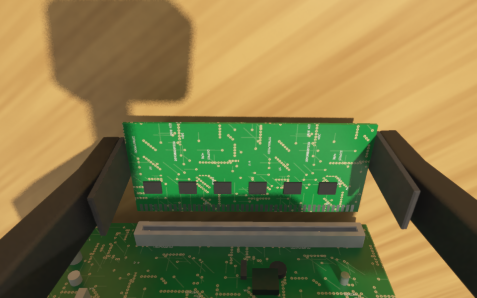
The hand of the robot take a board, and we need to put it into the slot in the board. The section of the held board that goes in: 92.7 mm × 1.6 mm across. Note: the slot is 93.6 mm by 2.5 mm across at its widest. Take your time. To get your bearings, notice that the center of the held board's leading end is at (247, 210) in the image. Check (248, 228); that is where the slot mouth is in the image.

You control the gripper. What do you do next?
Twist the board 2° clockwise, as seen from its tail end. Then slide it straight in.
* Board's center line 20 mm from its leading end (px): (249, 171)
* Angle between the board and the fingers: 94°
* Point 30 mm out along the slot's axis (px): (247, 172)
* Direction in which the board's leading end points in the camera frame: [-0.01, 0.87, 0.50]
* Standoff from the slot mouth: 9.9 mm
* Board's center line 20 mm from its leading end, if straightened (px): (247, 172)
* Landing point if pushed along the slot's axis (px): (248, 227)
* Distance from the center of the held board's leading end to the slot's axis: 0.4 mm
